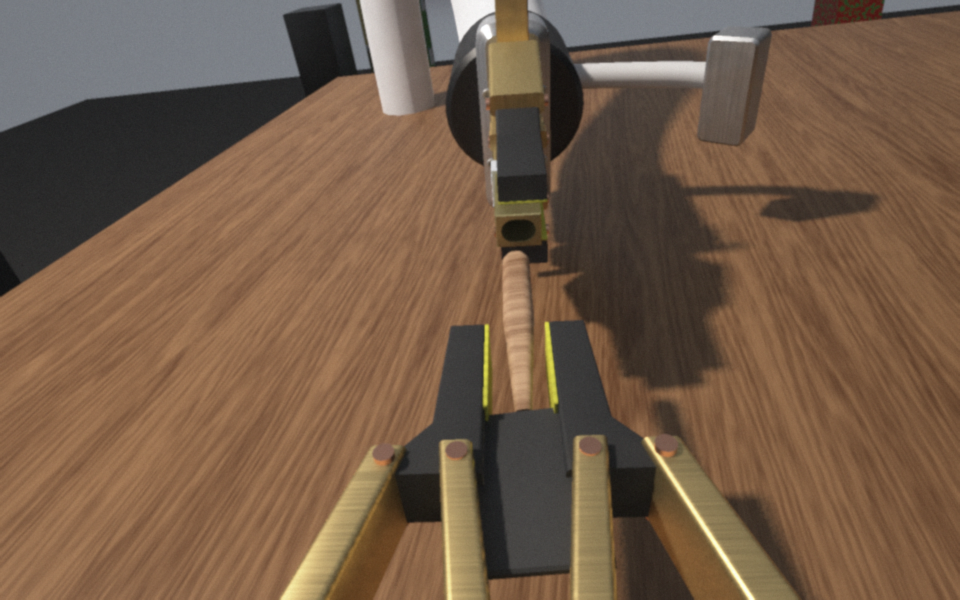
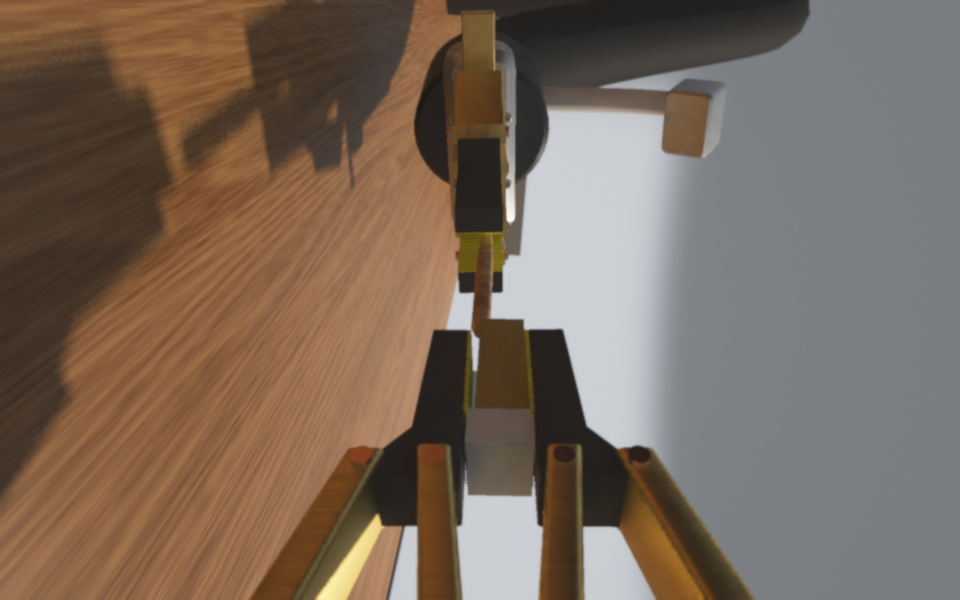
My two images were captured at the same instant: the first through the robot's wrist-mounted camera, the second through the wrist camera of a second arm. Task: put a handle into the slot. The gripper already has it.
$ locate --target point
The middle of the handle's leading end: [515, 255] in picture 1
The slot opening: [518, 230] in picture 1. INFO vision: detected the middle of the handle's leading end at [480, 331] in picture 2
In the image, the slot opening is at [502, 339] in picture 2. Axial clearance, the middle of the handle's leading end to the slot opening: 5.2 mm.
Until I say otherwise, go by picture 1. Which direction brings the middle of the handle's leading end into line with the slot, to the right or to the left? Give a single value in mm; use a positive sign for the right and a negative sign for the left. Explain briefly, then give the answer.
Leading end at [515, 255], slot at [518, 230]
Gap along the axis ≈ 5.2 mm
Pushed straight in, it lands at [515, 248]
Its miss has a component of 4.6 px to the left
Scale that way ≈ 2.94 px/mm
Offset = 4.6 / 2.94 = 1.6 mm
Final answer: 1.6
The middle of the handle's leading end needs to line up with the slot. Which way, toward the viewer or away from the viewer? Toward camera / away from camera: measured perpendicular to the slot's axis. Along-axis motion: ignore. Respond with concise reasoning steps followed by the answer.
Picture 1: leading end at [515, 255], slot at [518, 230]
Picture 2: leading end at [480, 331], slot at [502, 339]
Let g be the gap along the axis, d the offset away from picture 1's camera, and s the offset to the right in picture 1
s ≈ -1.5 mm
In picture 1 it looks 8.2 mm out along the axis: 0.46 g + 0.89 d + 0.01 s = 8.2
In picture 2 it looks 2.1 mm out along the axis: 0.63 g + 0.77 s = 2.1
Solving: g = 5.2 mm, d = 6.6 mm
Final answer: Toward
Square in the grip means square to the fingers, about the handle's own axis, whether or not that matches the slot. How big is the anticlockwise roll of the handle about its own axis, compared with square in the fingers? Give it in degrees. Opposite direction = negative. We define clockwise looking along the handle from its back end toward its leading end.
6
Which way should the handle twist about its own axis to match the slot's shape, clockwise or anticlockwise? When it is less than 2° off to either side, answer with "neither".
Clockwise
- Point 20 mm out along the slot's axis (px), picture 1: [520, 260]
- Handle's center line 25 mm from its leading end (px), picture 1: [517, 297]
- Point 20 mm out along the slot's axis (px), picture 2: [502, 298]
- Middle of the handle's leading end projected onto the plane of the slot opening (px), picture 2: [479, 342]
